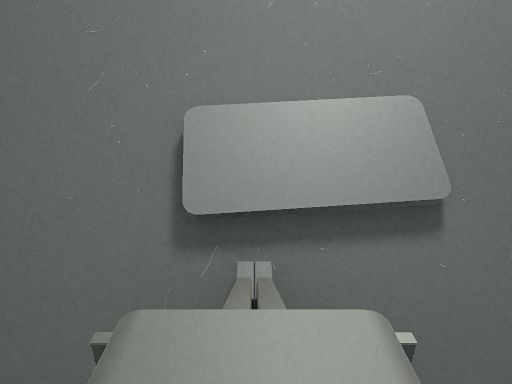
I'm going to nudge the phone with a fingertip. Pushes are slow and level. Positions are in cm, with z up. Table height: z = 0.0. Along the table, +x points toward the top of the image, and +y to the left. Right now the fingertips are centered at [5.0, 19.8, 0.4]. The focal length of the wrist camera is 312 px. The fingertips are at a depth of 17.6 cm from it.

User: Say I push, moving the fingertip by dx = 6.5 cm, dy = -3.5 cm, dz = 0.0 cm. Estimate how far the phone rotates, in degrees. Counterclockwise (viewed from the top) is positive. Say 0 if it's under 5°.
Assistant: 0

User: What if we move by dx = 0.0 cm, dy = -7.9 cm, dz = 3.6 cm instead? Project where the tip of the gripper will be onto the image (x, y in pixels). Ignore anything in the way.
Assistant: [424, 253]
